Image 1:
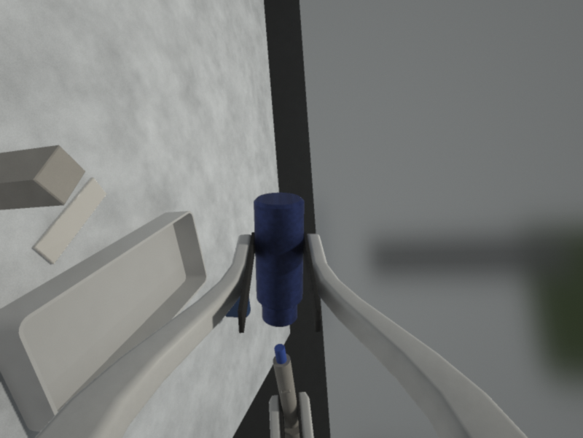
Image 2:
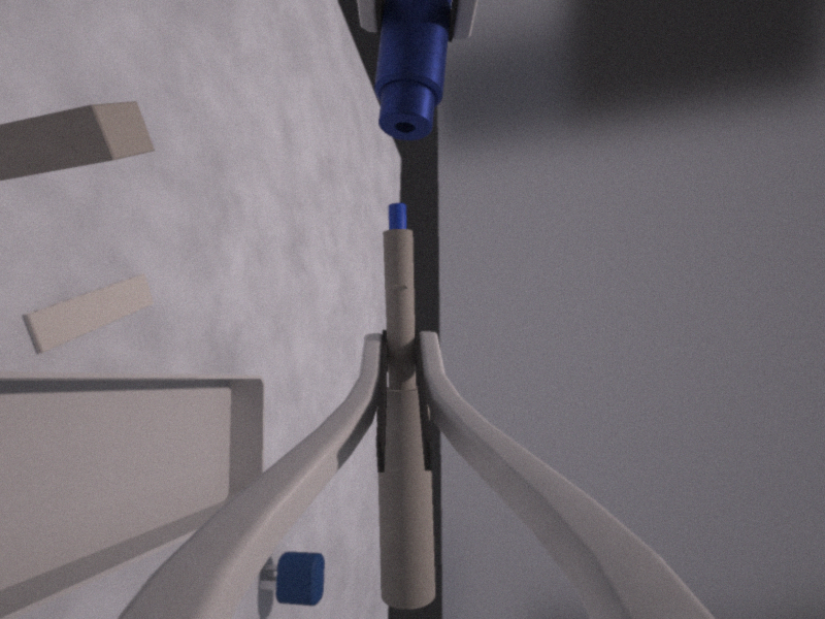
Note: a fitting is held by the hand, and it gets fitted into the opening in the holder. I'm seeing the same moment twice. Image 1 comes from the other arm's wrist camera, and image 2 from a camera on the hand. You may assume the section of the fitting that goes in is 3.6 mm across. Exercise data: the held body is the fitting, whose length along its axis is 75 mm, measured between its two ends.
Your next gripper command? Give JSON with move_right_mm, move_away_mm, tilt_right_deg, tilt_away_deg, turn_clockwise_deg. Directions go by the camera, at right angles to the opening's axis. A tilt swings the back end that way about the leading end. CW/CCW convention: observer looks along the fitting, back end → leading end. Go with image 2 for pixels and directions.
{"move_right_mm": 0.0, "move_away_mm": -3.9, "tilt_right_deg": -7, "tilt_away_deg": -4, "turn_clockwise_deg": 0}
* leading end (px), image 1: (279, 347)
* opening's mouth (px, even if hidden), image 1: (279, 316)
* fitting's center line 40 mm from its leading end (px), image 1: (293, 427)
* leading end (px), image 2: (396, 205)
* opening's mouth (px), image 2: (405, 127)
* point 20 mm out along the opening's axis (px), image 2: (394, 224)
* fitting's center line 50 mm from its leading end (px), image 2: (404, 458)
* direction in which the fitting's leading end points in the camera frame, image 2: [-0.03, -1.00, 0.08]
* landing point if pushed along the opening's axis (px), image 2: (404, 137)
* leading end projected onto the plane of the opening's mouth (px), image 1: (279, 309)
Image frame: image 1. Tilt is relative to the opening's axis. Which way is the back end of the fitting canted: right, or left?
It's canted right.
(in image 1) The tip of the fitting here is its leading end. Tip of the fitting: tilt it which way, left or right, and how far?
7.3° to the right
